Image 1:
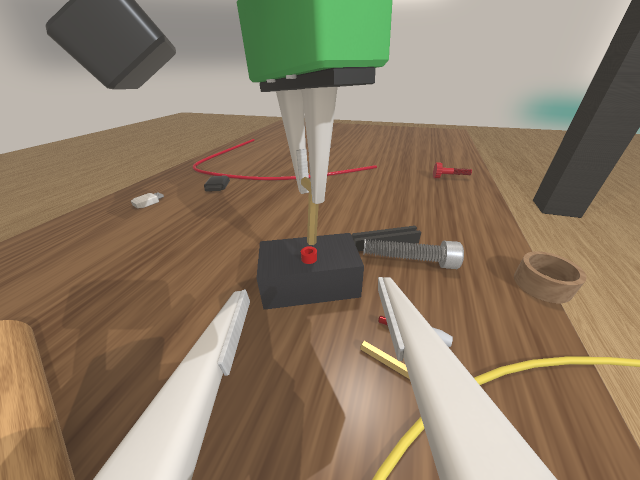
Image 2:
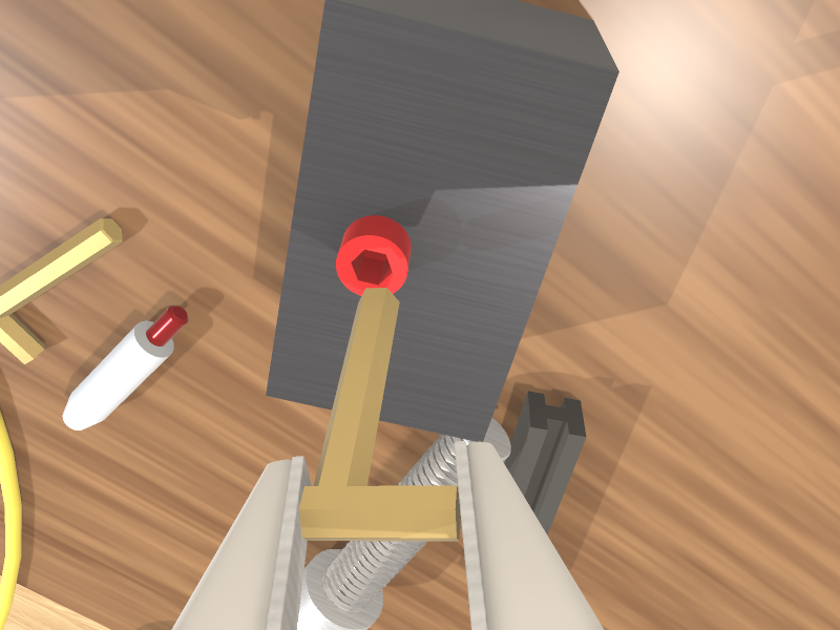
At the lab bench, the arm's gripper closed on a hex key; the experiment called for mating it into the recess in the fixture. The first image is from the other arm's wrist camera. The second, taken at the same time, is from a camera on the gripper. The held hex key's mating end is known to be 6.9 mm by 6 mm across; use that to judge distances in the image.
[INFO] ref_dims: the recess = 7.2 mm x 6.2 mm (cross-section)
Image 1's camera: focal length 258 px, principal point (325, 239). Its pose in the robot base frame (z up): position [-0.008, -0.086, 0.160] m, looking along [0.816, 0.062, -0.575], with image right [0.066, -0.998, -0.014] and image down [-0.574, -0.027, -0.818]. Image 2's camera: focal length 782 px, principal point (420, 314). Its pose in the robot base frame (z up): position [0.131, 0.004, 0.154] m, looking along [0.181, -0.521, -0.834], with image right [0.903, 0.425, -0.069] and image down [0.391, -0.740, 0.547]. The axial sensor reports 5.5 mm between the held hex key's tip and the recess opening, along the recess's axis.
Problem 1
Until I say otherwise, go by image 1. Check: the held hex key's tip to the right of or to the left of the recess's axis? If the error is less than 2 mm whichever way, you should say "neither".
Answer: Right

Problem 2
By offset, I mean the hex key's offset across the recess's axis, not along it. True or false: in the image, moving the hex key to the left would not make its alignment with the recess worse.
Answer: True
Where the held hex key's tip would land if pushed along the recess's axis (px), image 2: (382, 283)
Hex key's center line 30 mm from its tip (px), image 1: (313, 207)
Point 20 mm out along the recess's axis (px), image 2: (355, 335)

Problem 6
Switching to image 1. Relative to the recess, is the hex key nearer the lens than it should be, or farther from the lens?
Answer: Farther

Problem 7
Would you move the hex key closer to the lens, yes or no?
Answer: Yes
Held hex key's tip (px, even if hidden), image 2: (379, 301)
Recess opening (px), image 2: (371, 267)
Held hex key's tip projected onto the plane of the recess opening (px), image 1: (311, 248)
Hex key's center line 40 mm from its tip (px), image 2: (338, 494)
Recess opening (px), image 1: (308, 251)

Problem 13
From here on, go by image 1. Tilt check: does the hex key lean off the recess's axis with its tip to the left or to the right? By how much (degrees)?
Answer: Left, 4.7°

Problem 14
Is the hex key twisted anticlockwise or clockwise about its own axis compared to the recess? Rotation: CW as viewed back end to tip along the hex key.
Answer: Anticlockwise

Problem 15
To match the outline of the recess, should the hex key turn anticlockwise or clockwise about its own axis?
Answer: Clockwise
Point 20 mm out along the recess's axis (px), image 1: (307, 228)
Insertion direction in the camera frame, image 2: [0.07, -0.55, 0.83]
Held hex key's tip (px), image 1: (311, 243)

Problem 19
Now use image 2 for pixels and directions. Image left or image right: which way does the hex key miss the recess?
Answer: Image right

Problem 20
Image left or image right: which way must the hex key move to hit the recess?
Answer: Image left
